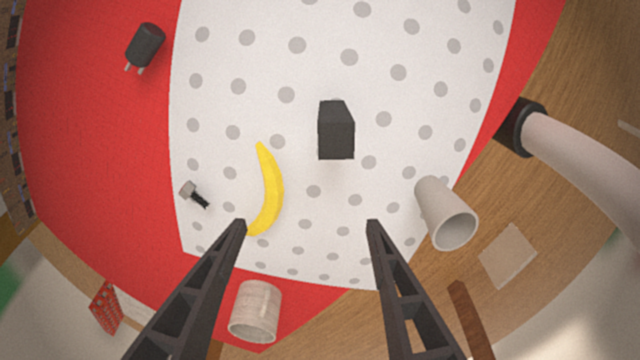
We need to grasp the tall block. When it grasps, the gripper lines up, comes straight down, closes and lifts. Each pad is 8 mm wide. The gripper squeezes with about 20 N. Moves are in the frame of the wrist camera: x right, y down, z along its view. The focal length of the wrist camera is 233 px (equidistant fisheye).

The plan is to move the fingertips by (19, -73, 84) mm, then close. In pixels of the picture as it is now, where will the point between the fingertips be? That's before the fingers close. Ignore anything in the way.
(332, 122)

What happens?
It's held firmly, and lifts cleanly.

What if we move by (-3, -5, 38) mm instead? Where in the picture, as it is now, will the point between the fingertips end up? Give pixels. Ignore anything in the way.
(304, 207)

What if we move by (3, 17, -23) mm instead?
(309, 275)

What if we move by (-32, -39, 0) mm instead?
(243, 147)

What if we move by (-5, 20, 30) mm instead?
(300, 246)

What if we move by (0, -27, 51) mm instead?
(309, 174)

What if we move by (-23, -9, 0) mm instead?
(260, 207)

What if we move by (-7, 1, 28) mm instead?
(296, 217)

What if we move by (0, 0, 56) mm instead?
(309, 210)
